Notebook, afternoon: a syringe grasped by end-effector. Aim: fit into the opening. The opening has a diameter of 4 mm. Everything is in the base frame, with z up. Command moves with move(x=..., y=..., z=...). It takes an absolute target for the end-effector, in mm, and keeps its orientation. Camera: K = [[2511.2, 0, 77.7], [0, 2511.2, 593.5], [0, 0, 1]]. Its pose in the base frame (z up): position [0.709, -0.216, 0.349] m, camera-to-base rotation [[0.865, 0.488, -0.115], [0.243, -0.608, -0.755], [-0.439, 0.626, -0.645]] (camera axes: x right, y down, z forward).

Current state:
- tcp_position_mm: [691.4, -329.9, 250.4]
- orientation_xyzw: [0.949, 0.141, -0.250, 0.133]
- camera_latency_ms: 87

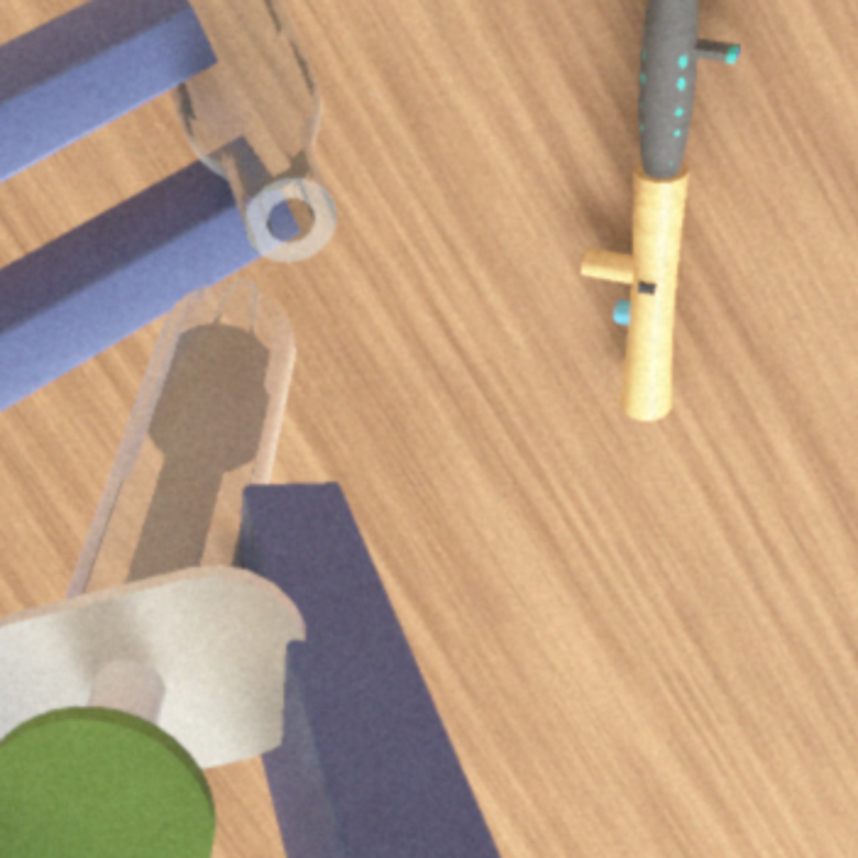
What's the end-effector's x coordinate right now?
691.4
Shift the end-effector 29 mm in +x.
move(x=720.4, y=-329.9, z=250.4)
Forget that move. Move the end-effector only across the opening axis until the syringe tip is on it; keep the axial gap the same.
move(x=694.5, y=-326.1, z=247.4)
